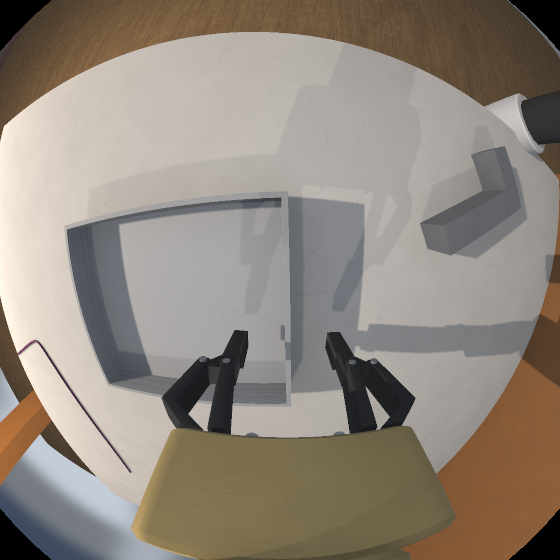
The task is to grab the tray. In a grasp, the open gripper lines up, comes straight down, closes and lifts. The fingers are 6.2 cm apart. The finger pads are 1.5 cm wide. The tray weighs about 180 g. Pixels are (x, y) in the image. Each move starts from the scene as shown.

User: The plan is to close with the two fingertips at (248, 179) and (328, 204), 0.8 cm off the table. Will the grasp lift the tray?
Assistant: No.

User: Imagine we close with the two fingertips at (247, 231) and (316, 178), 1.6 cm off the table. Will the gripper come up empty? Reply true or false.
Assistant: false

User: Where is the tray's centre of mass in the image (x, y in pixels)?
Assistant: (171, 309)

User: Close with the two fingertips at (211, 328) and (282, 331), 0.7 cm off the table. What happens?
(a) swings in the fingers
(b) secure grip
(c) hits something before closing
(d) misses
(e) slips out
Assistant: c

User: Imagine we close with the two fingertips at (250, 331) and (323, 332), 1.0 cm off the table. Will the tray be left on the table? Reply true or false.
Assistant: false

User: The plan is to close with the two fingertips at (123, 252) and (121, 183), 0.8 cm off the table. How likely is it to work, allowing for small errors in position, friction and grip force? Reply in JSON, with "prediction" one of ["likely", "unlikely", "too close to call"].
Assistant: {"prediction": "likely"}

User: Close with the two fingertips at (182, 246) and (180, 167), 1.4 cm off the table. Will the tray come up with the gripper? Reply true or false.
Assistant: true

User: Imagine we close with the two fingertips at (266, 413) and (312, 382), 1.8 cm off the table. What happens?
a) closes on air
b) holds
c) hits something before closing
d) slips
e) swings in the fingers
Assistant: d

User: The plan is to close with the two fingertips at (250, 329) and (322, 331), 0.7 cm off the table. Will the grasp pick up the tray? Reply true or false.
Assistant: true

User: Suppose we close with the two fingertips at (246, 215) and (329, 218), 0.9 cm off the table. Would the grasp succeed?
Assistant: Yes.
